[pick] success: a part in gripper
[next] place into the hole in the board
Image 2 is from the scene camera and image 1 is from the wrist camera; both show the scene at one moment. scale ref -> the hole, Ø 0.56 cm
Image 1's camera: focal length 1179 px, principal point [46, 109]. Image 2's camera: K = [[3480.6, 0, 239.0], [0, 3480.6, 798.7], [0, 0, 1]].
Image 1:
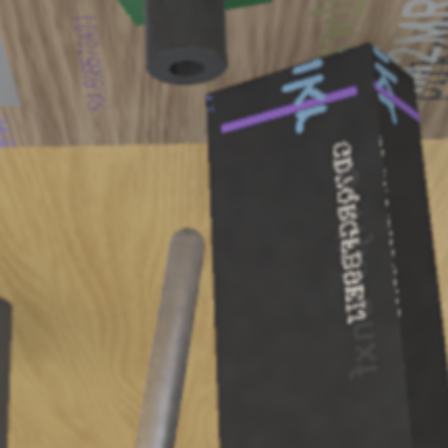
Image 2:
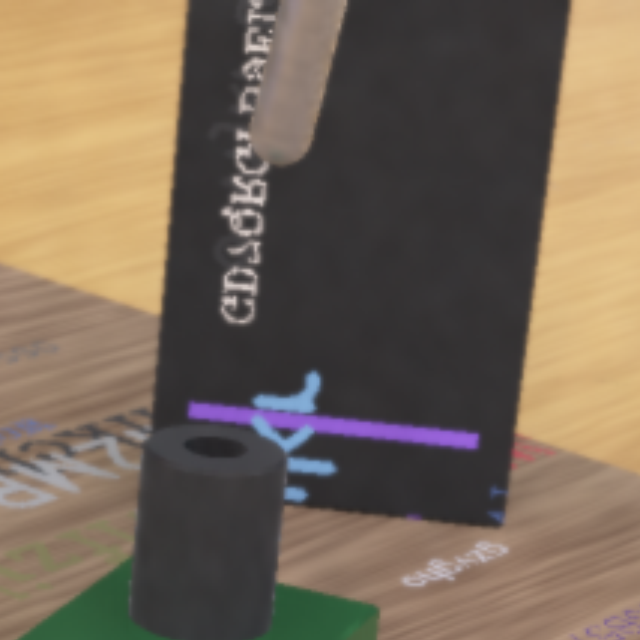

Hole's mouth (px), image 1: [186, 68]
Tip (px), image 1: [190, 228]
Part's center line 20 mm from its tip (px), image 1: [168, 361]
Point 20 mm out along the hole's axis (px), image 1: [190, 190]
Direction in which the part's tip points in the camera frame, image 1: [0.20, -0.90, 0.39]
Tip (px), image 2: [273, 162]
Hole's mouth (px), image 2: [215, 447]
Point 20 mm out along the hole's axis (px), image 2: [236, 221]
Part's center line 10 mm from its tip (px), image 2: [301, 50]
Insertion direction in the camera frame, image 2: [-0.09, 0.90, 0.42]
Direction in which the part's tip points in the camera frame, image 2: [-0.23, 0.83, 0.51]
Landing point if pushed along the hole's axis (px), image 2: [246, 438]
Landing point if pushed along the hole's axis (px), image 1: [185, 80]
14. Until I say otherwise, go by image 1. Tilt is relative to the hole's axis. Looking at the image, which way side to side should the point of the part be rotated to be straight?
Left
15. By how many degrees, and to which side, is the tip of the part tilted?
10° to the right
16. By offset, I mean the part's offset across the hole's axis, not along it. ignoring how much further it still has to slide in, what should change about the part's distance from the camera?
make it closer
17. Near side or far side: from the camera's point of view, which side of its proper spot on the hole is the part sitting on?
Far side
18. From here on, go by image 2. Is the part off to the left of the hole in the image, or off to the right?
It's off to the right.
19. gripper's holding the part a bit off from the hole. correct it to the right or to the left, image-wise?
to the left
